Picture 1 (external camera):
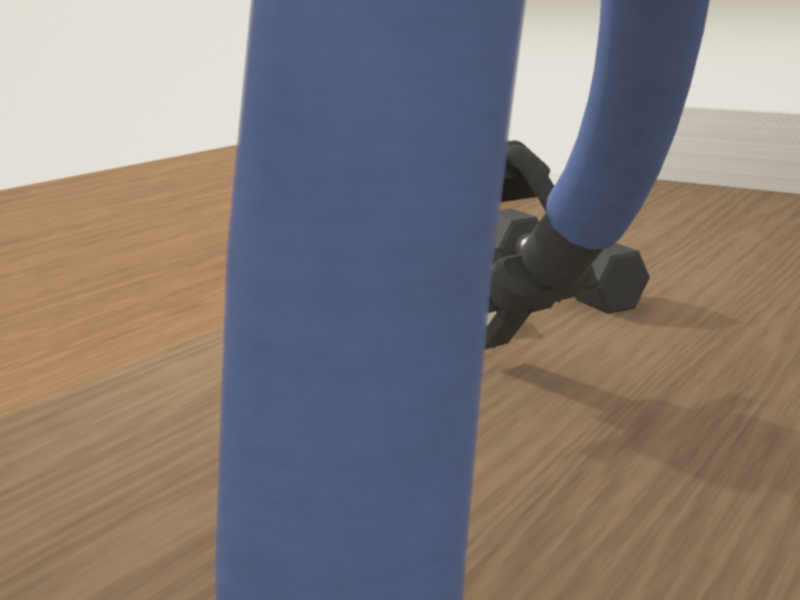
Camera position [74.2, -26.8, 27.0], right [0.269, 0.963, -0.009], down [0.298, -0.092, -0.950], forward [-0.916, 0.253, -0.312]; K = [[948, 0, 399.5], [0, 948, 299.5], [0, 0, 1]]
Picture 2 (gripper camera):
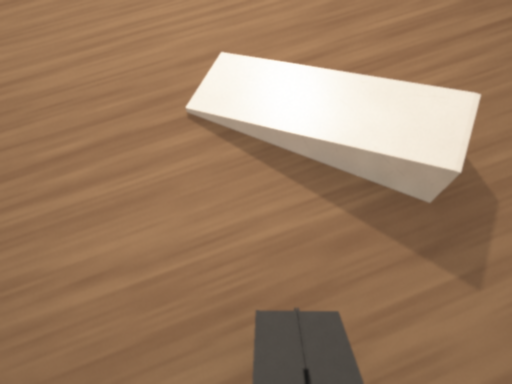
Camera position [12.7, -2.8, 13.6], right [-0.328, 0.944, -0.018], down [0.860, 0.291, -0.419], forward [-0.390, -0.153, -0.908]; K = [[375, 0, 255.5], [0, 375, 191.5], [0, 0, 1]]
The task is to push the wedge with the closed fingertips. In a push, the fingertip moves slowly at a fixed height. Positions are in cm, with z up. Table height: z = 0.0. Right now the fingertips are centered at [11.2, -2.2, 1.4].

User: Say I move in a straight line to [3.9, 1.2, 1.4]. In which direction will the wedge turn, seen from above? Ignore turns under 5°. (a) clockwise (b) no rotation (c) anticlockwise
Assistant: c
